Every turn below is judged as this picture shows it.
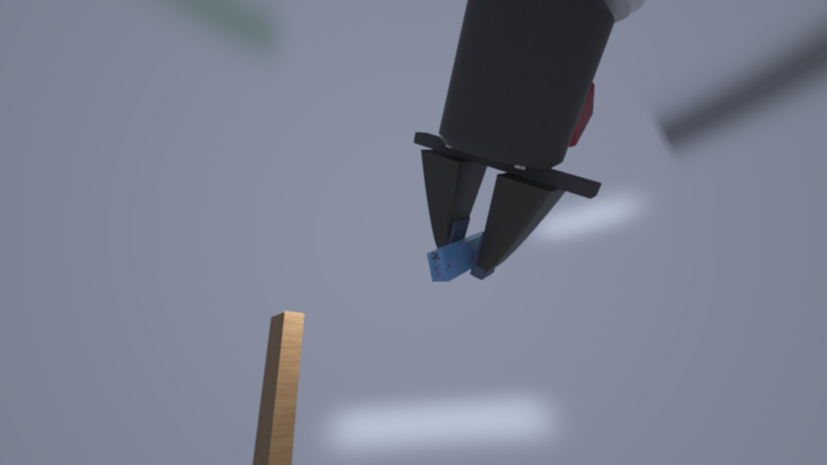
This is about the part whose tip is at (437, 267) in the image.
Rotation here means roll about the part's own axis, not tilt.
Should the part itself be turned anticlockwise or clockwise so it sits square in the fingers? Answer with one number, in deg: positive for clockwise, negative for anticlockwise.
28
